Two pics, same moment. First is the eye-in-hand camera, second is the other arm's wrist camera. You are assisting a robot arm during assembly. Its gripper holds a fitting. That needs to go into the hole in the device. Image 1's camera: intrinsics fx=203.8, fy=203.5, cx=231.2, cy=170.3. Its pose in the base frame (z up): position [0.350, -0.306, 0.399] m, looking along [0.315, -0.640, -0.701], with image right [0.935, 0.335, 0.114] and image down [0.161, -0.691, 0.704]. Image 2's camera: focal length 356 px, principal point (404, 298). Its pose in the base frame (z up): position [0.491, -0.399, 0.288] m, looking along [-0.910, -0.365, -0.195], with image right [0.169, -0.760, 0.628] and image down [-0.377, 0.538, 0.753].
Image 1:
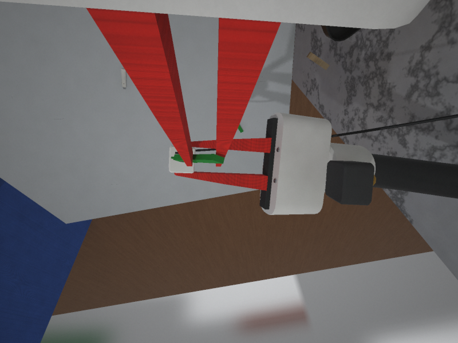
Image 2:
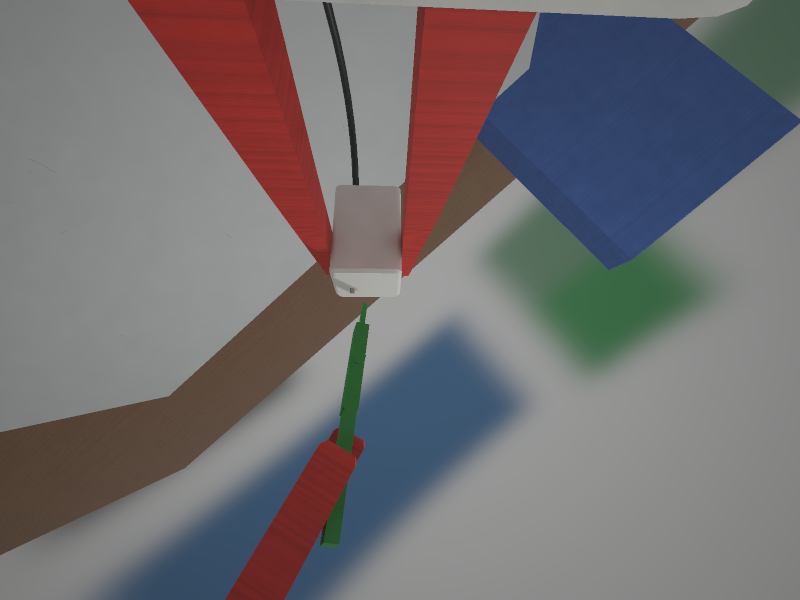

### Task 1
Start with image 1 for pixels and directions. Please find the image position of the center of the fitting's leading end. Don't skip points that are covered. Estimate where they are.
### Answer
(173, 158)

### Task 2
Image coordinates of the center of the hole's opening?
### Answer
(177, 153)

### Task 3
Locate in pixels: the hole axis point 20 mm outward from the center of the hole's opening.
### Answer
(178, 153)

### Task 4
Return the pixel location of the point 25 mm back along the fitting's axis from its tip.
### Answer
(184, 158)

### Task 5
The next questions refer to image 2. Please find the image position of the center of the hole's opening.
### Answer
(351, 290)

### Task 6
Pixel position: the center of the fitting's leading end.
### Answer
(364, 306)

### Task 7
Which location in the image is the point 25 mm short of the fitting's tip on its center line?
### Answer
(356, 361)

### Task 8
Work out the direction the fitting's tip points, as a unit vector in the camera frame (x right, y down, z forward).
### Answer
[0.04, -0.76, 0.65]

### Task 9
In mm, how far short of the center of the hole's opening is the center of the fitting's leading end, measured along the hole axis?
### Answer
5 mm

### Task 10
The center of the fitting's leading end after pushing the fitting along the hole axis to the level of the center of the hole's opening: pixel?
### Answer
(364, 294)

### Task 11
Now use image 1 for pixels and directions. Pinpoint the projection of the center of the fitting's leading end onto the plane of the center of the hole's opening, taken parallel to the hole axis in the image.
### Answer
(173, 157)

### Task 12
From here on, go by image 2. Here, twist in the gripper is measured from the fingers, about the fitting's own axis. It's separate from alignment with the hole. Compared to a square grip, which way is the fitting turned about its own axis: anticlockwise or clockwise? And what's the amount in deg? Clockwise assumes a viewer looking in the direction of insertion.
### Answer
Unclear from this view: probably between 29° clockwise and 11° anticlockwise. I'd look again from closer, or from another side.

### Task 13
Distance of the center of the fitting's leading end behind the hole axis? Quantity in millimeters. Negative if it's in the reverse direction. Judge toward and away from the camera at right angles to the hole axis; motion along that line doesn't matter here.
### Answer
4

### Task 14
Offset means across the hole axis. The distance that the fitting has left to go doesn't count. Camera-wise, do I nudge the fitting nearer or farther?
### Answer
nearer

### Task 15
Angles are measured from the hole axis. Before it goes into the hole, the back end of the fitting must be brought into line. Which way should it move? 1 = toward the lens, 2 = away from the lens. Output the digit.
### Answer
2

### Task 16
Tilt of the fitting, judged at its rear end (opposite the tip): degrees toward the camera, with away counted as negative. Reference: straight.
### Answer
18°

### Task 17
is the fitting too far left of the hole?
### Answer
no

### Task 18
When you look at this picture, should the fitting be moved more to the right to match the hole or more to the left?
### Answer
left

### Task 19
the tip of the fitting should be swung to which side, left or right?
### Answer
left

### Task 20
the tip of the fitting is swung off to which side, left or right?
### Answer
right

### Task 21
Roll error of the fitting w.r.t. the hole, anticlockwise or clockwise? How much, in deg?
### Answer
Unclear from this view: somewhere between 21° clockwise and 19° anticlockwise. A closer look or another angle would help.

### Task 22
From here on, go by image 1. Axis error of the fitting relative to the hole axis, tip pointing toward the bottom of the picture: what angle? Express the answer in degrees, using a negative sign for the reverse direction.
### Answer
3

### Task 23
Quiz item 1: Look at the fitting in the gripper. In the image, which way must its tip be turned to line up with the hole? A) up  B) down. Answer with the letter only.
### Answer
A
